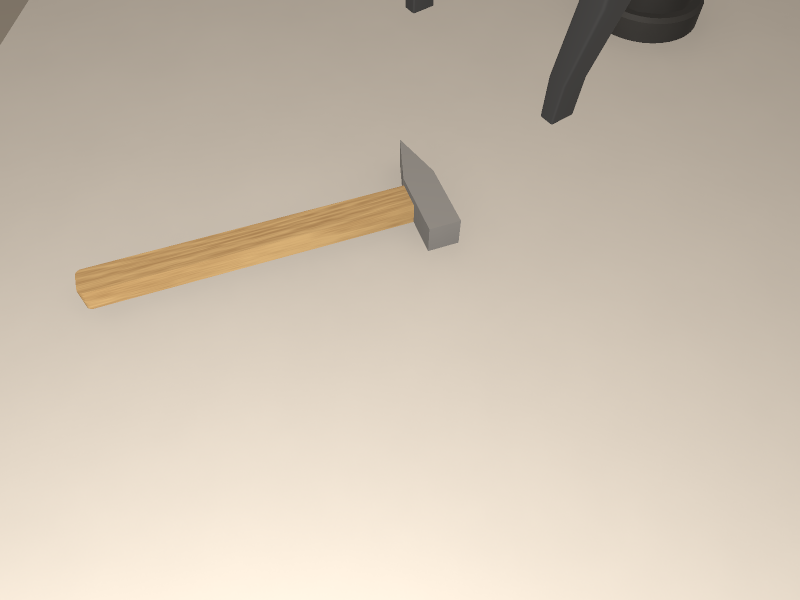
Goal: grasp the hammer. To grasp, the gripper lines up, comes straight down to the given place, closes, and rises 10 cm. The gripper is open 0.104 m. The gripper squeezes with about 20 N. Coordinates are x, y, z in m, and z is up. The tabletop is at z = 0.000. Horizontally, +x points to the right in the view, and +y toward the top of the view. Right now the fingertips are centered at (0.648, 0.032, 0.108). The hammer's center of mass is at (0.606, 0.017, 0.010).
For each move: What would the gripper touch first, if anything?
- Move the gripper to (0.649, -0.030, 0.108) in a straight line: Nothing
